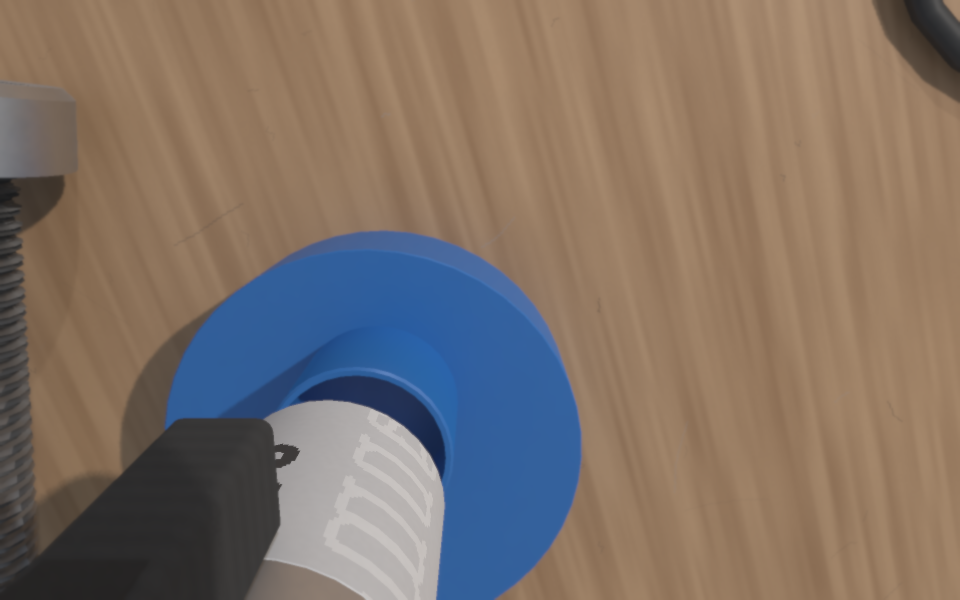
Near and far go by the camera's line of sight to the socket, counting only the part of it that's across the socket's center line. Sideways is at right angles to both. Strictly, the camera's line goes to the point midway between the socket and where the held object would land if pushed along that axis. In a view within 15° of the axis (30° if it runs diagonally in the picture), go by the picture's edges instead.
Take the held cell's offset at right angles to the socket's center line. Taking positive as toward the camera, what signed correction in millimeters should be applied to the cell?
-8.0 mm

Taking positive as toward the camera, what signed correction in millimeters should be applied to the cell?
-8.0 mm
